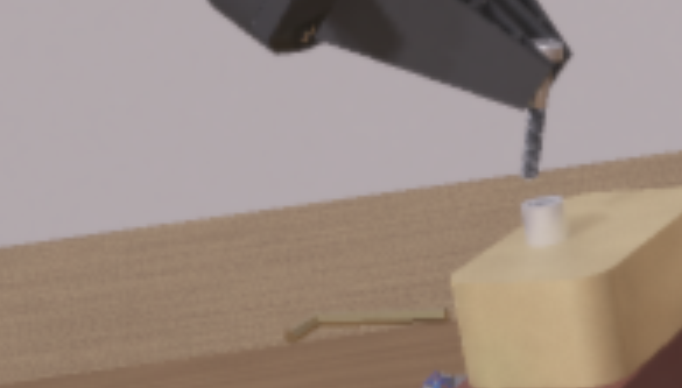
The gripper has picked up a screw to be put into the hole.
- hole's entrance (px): (542, 202)
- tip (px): (528, 177)
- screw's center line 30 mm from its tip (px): (542, 67)
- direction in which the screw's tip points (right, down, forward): [-0.15, 0.95, 0.26]
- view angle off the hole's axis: 77 degrees
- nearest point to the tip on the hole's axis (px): (537, 176)
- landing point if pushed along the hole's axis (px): (533, 202)
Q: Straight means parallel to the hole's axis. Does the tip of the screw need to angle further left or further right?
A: Further right
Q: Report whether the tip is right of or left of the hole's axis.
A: left
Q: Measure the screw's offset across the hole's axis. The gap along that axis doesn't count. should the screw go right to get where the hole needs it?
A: yes
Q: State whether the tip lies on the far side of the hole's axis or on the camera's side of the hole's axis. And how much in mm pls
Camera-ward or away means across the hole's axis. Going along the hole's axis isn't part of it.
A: Can't tell exactly from this view: probably between 3 mm to the camera's side and 14 mm to the far side. I'd look again from closer, or from another side.
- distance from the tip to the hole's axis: 3 mm
